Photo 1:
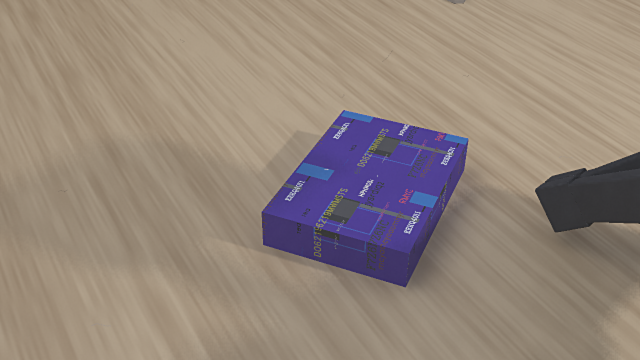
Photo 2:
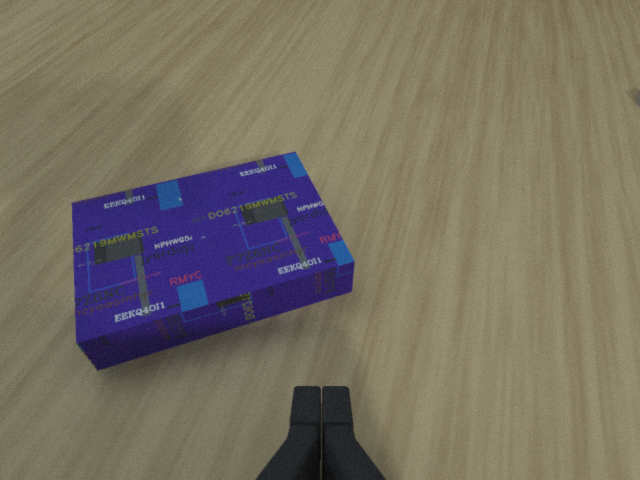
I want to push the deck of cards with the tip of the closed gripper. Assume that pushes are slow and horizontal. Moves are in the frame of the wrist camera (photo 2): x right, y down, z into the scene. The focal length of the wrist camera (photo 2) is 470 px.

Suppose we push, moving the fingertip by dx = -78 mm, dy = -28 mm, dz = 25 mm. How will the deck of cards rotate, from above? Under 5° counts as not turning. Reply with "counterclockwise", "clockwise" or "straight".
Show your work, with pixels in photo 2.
The push goes from (321, 421) to (97, 312).
In photo 2, it goes mostly left.
The center of mass is at (209, 246). Projected to the push's height, it's at (207, 238).
The push's line passes below the center of mass.
Pushing left, below the center of mass, turns it clockwise.
Answer: clockwise
